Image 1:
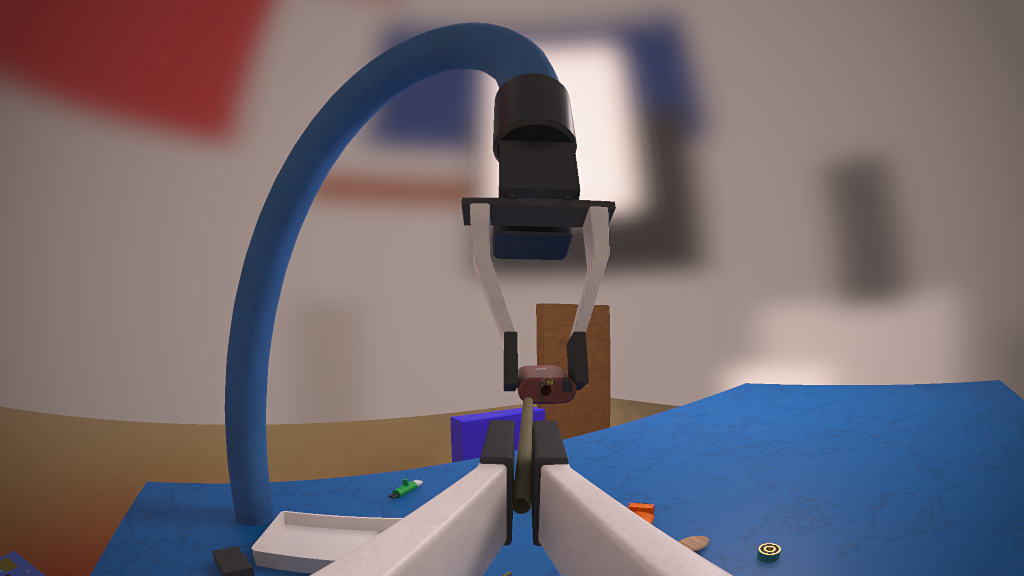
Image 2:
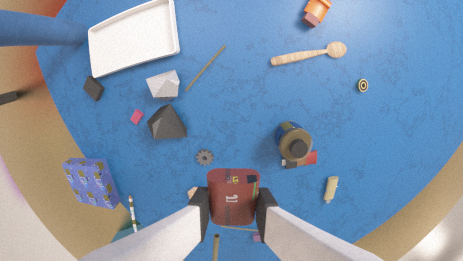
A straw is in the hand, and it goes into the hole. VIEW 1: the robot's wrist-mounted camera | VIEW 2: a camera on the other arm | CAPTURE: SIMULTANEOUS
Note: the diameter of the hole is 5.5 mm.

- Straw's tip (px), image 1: (528, 402)
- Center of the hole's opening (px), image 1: (546, 390)
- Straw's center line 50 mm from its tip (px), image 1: (525, 440)
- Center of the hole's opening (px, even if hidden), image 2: (231, 219)
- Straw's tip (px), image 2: (216, 235)
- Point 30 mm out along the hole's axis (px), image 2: (230, 242)
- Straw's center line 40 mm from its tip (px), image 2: (214, 259)
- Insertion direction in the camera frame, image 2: [0.01, -0.92, -0.39]
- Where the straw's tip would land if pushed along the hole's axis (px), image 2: (215, 218)
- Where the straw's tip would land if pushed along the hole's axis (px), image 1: (525, 391)
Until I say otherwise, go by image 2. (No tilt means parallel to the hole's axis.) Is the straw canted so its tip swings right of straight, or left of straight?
Right
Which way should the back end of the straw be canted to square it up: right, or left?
It should be canted right.
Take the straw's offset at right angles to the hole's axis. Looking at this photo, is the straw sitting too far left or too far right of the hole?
It's sitting too far left.
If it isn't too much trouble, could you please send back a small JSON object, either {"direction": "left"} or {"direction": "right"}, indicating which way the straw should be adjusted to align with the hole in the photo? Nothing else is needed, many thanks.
{"direction": "right"}
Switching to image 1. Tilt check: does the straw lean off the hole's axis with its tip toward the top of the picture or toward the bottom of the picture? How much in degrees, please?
0°
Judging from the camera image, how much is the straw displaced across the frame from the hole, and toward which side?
10.4 mm toward the left
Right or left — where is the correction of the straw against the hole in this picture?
Right
